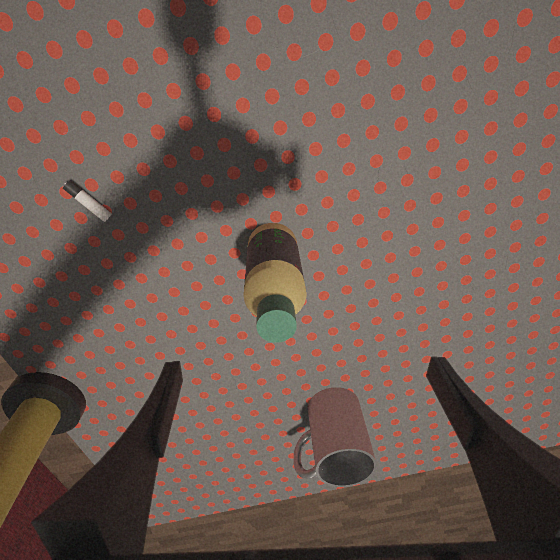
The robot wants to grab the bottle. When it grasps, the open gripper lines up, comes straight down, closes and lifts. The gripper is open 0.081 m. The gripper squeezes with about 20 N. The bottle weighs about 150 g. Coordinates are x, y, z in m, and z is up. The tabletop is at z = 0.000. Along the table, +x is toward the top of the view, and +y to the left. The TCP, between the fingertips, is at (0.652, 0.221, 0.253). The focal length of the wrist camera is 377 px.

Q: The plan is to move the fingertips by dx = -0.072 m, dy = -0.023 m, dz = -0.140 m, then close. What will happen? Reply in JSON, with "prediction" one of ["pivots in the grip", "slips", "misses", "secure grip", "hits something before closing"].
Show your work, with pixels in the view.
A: Open fingertips: (261, 309) and (369, 308)
Their height above the table: 0.113 m
Way in: a finger hits the bottle at (260, 331).
Answer: {"prediction": "hits something before closing"}

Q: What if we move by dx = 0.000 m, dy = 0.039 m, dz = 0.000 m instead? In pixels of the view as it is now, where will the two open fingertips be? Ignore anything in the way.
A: (58, 373) and (309, 368)

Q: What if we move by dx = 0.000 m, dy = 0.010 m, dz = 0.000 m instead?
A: (151, 370) and (398, 366)

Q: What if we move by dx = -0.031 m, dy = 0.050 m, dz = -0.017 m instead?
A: (74, 402) and (276, 397)

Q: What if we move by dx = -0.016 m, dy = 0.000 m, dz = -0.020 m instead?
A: (196, 364) and (400, 360)

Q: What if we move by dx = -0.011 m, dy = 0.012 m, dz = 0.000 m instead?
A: (151, 394) and (388, 389)

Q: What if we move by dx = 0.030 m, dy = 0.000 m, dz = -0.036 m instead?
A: (189, 240) and (406, 239)

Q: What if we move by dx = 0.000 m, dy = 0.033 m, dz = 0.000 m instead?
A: (77, 372) and (328, 368)

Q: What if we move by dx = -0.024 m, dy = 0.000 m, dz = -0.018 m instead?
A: (198, 383) and (399, 379)
